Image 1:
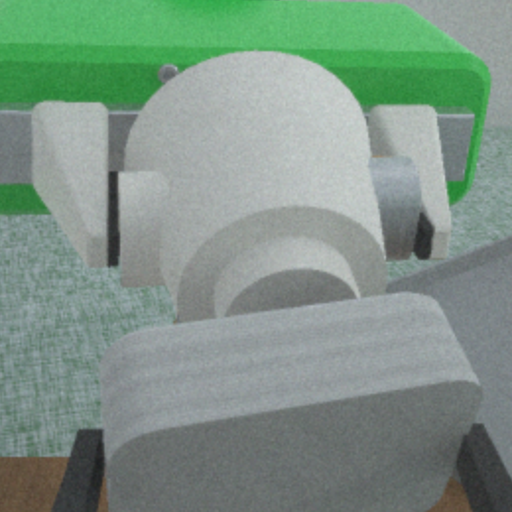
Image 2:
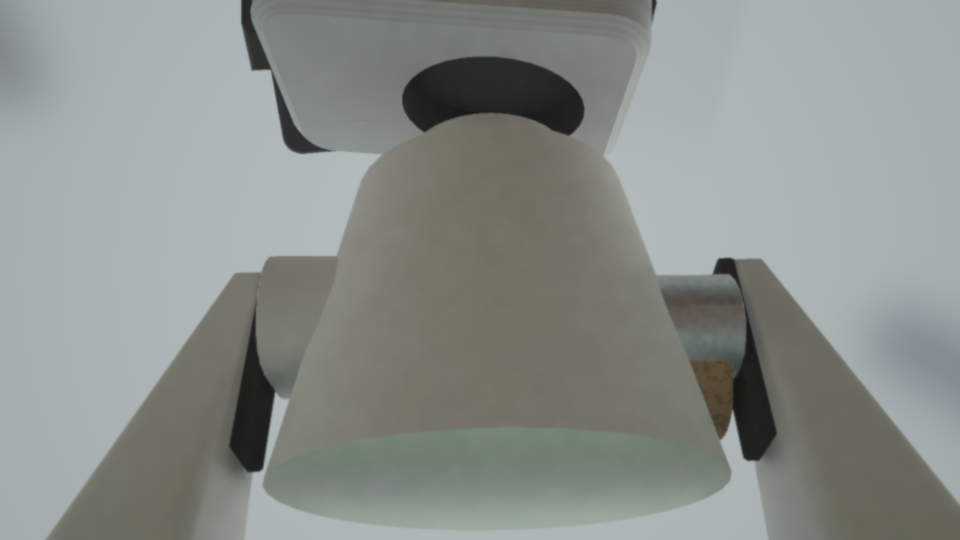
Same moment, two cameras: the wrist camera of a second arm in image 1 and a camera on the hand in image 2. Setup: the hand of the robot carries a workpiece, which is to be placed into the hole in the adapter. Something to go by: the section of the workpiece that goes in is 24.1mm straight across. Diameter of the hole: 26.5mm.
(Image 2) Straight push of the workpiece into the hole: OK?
Not yet. Swing the workpiece's rear end 5 deg left and 8 deg to the far side, pivoting on its tip. Shift the workpiece 2.2 mm to the near side. Then push it straight in.
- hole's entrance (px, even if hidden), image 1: [303, 371]
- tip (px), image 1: [291, 322]
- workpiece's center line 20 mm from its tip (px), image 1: [270, 242]
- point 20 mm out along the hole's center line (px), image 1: [271, 271]
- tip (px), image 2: [488, 163]
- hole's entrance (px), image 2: [492, 110]
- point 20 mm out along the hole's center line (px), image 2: [482, 238]
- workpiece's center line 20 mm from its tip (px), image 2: [491, 288]
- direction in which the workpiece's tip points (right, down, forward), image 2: [-0.01, -0.89, 0.46]
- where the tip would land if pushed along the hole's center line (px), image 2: [492, 117]
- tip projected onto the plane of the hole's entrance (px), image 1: [304, 362]
